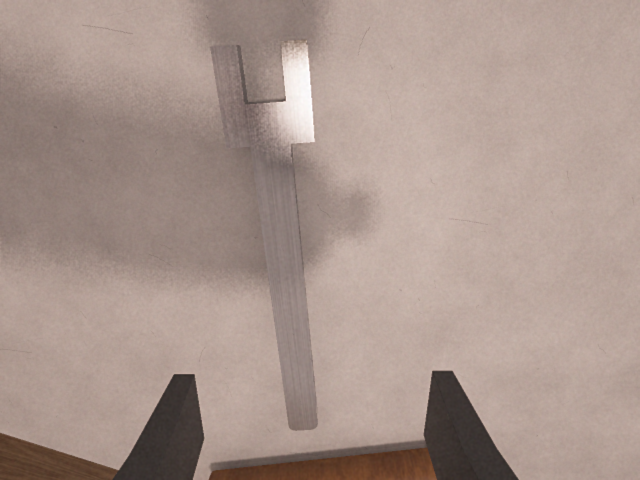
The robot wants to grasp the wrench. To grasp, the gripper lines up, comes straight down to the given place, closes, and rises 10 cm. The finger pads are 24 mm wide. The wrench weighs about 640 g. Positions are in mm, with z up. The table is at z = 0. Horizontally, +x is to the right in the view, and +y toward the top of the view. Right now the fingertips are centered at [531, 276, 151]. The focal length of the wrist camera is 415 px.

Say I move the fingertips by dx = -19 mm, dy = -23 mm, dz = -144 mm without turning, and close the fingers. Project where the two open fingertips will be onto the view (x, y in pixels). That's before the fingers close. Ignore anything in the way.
[231, 255] and [333, 254]

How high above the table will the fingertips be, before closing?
7 mm

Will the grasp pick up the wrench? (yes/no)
yes

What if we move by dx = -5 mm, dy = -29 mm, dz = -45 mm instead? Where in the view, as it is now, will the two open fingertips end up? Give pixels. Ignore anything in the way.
[222, 376] and [378, 374]

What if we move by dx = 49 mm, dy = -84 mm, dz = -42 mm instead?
[353, 474] and [492, 472]

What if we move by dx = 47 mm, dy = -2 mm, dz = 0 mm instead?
[369, 410] and [592, 407]

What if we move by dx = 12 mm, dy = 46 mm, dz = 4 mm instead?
[224, 266] and [505, 264]
